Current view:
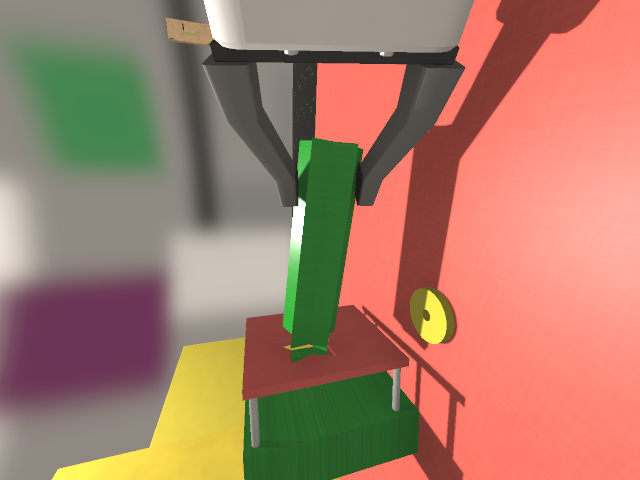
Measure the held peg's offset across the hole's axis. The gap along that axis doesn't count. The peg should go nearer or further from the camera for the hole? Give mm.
Further, 4.9 mm.

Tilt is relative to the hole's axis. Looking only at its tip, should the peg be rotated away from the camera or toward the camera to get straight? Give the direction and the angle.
Toward the camera, 8.3°

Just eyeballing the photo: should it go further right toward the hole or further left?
It should go further left.

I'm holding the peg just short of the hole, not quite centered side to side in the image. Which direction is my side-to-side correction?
Leftward.

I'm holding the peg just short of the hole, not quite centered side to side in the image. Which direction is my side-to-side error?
Rightward.

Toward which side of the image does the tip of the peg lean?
Left

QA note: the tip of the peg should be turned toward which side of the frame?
Right

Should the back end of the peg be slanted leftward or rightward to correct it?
It should be slanted leftward.

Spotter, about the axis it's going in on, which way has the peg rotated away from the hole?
Clockwise

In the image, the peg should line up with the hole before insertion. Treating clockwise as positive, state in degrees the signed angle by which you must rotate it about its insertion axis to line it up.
-12.6°

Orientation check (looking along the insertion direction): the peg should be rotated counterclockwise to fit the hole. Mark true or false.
True
